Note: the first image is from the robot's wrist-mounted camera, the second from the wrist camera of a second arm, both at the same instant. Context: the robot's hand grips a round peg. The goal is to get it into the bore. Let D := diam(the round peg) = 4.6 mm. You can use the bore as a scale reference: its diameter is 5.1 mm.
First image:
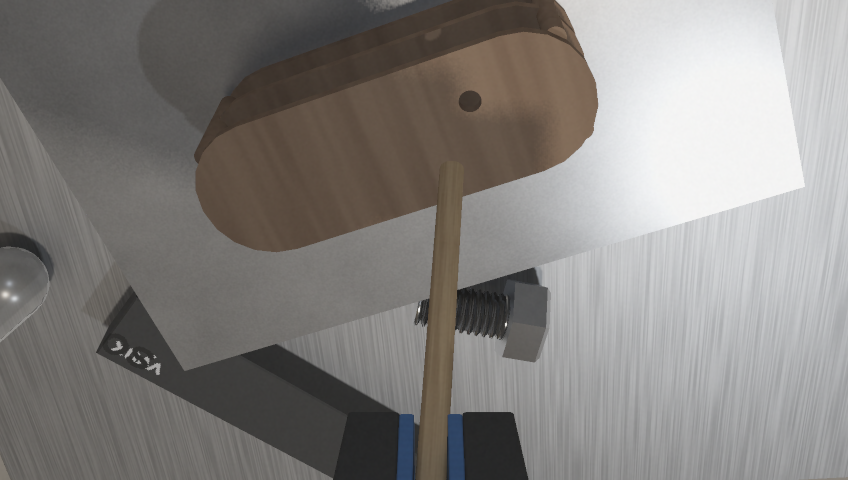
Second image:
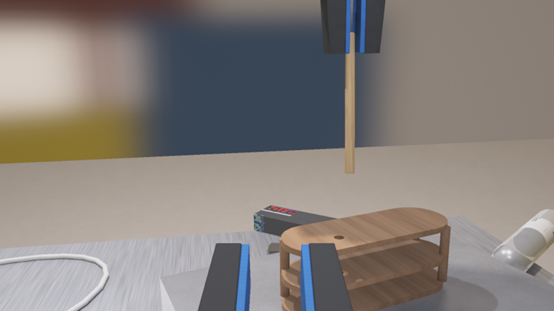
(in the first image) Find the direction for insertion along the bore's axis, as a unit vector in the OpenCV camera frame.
[0.00, -0.51, 0.86]

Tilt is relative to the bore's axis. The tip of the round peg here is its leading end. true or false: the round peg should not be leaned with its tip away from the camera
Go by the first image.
false

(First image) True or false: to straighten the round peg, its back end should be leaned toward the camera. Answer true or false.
true

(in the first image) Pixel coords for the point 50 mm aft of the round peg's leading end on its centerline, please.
(436, 402)

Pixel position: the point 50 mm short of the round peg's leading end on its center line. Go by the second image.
(350, 71)

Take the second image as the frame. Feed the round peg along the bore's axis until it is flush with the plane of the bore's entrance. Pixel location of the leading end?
(348, 236)

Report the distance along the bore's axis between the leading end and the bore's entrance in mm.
32.2 mm

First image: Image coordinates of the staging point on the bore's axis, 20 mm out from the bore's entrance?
(473, 139)

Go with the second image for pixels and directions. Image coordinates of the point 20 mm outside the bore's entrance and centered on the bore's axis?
(339, 198)

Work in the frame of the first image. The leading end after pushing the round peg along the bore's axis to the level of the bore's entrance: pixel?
(448, 103)

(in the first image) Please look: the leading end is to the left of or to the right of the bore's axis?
left

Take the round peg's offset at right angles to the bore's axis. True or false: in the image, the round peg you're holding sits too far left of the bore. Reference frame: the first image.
True

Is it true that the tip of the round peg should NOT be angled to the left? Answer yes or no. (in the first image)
no

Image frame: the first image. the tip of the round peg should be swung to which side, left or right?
left

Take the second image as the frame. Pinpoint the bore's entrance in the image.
(339, 237)

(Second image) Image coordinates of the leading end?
(349, 173)

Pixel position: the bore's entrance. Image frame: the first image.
(470, 101)

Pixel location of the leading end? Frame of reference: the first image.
(451, 169)

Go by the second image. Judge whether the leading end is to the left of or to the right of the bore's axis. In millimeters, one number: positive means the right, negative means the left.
4.4

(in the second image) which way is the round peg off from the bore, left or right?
right
